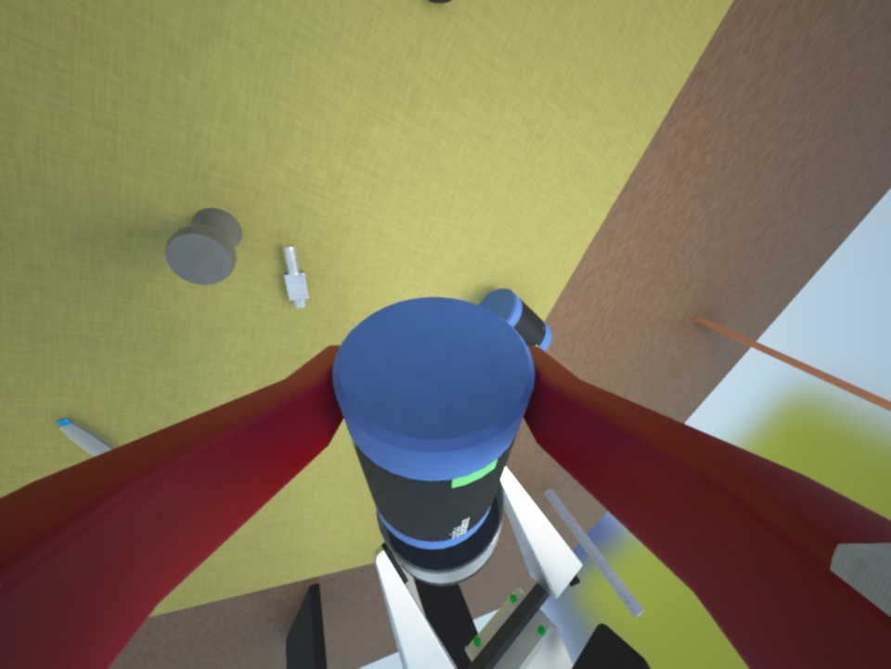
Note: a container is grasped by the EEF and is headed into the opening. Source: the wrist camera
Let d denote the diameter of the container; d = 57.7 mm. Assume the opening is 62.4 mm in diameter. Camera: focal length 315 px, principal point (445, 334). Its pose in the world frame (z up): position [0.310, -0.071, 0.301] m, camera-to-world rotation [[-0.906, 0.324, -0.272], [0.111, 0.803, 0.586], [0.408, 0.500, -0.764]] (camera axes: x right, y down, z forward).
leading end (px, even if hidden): (434, 480)
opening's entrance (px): (439, 494)
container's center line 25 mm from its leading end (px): (434, 456)
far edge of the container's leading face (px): (425, 430)
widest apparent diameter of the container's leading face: 115 px
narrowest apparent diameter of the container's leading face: 110 px
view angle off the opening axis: 20 deg
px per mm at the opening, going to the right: 2.0
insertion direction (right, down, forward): [0.05, 0.73, 0.69]
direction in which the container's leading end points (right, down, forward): [-0.03, 0.72, 0.69]
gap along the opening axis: 13 mm
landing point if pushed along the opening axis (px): (436, 490)
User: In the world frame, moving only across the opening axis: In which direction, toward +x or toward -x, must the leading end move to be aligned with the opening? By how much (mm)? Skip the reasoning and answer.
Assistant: 1 mm -x
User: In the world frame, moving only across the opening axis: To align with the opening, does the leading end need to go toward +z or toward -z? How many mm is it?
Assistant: 3 mm +z
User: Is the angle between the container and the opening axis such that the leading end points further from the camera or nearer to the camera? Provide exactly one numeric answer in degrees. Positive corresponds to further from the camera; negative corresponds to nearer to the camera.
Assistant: 1
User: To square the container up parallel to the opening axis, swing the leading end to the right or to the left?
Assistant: right
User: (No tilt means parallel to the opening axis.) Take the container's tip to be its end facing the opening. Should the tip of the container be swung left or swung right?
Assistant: It should be swung right.
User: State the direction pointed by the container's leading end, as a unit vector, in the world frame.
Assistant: [0.07, 0.98, -0.18]
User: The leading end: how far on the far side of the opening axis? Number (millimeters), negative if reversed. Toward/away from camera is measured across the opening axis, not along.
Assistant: 3
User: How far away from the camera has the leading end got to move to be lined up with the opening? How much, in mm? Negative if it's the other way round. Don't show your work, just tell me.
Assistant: -3
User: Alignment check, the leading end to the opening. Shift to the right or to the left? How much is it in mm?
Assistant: 2 mm right
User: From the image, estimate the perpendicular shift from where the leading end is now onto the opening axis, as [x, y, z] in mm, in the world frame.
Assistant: [-0.9, 0.4, 2.8]
